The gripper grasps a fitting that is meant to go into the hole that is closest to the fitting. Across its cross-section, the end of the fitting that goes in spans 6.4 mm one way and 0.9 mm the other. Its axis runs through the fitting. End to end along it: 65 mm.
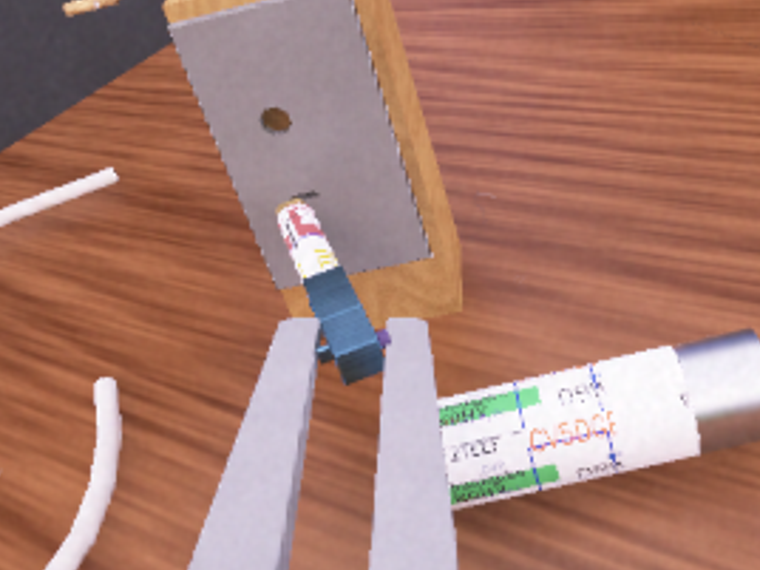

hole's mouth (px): (303, 196)
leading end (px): (288, 203)
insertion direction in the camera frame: [0.00, -0.57, 0.82]
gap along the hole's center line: 1 mm
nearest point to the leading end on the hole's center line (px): (303, 199)
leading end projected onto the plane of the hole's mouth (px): (289, 200)
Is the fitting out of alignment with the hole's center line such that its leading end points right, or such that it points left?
left
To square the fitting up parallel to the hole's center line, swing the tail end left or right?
left
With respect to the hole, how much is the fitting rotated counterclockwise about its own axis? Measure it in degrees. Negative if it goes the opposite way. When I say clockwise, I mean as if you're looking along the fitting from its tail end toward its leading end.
-2
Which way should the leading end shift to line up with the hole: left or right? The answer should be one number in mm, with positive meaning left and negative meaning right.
-3
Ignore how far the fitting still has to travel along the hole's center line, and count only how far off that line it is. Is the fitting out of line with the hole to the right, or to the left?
left
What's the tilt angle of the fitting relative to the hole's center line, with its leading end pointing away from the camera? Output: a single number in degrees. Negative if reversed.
10
